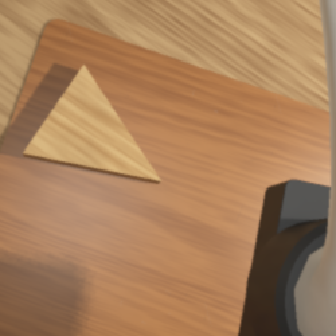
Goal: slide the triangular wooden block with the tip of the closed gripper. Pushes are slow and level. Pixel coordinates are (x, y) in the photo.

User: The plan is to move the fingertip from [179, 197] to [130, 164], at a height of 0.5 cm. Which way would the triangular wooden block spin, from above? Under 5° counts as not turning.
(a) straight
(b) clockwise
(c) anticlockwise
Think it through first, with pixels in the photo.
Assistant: In the photo, it goes mostly left.
The center of mass is at [88, 134].
The push's line passes through the center of mass.
Pushing left, through the center of mass, slides it with almost no turn.
Answer: a
